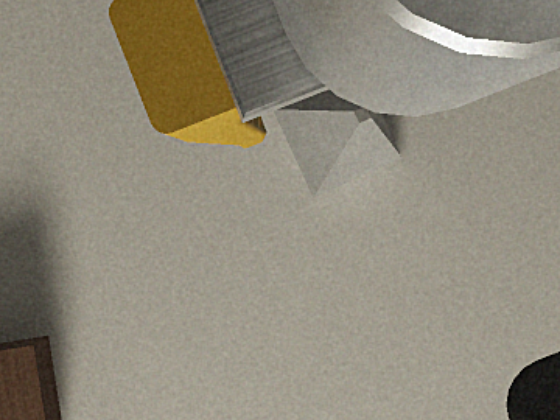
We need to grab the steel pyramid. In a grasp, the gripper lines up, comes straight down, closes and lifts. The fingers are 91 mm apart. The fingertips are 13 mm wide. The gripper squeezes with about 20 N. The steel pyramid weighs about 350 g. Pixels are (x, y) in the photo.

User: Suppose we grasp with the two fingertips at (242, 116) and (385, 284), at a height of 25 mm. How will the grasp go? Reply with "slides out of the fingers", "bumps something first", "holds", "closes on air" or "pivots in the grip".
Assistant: closes on air
